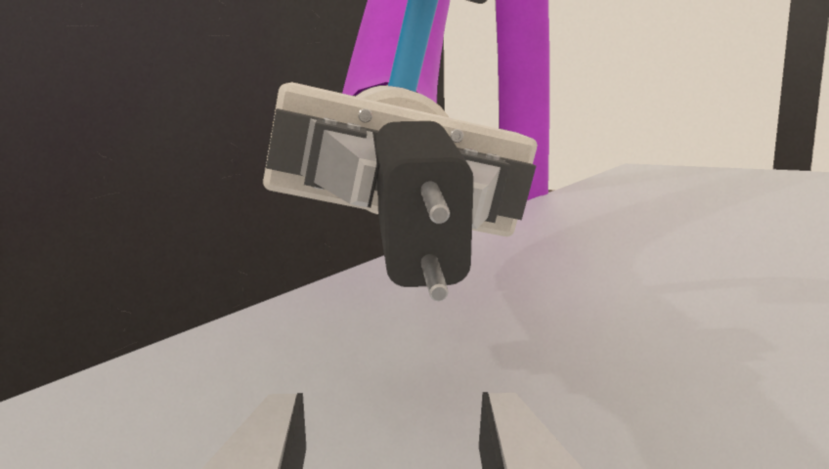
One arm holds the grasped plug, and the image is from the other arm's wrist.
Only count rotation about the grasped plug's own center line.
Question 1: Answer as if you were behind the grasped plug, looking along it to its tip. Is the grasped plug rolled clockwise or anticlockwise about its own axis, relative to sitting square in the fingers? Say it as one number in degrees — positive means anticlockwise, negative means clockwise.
-14
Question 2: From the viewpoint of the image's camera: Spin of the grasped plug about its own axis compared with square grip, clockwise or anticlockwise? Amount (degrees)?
anticlockwise, 14°
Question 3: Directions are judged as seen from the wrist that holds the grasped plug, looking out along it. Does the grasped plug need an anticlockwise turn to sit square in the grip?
yes
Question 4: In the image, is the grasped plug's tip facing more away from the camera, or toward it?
toward
